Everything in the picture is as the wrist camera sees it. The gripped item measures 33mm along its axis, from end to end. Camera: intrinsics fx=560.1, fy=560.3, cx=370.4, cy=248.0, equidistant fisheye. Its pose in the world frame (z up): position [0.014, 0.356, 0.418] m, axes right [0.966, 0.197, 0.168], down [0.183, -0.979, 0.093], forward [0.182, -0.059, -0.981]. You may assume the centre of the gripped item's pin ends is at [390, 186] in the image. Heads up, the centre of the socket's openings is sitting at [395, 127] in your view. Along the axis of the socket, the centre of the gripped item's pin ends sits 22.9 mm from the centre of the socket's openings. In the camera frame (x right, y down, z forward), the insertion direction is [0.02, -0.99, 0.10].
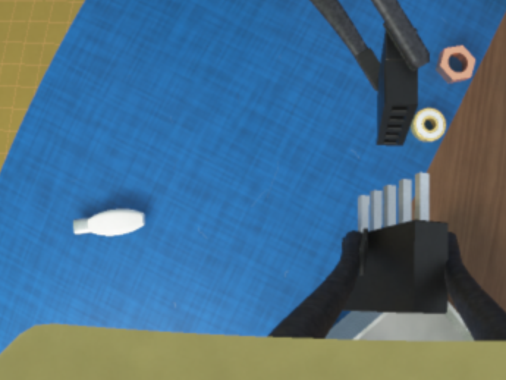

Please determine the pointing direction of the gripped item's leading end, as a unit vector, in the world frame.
[-0.15, 0.97, -0.19]
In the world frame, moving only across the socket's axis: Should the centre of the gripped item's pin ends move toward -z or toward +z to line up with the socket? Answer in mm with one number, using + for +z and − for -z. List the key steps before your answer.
Move to the right ≈ 1.2 mm, along [0.96, 0.18, 0.21]
Move away from the viewer ≈ 20.0 mm, along [0.23, -0.15, -0.96]
z: 1.2 × 0.21 + 20.0 × -0.96 = -18.9 mm
=> -18.9
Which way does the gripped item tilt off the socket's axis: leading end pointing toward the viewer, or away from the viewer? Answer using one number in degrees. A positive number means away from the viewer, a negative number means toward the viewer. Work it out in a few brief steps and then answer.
If it were straight, the gripped item would be seen about 78° from end-on
It's seen about 78° from end-on
Its tail end leans 78 - 78 = 0°
=> 0
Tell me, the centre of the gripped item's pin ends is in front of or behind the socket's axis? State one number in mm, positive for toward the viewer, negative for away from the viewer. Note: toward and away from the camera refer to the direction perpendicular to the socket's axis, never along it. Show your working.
Leading end at [390, 186], socket at [395, 127]
Gap along the axis ≈ 22.9 mm
Pushed straight in, it lands at [390, 104]
Its miss has a component of 22.8 px toward the viewer
Scale that way ≈ 1.14 px/mm
Offset = 22.8 / 1.14 = 20.0 mm
=> 20.0
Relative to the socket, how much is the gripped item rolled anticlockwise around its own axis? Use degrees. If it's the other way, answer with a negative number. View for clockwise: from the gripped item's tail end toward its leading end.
-24
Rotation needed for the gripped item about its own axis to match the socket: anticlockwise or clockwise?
Anticlockwise
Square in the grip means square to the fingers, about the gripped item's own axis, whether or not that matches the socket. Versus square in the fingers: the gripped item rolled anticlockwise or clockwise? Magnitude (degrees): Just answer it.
Clockwise, 29 degrees
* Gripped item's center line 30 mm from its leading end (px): [388, 301]
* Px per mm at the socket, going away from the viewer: 1.0
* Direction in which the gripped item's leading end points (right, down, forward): [0.02, -0.99, 0.10]
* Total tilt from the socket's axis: 0 degrees
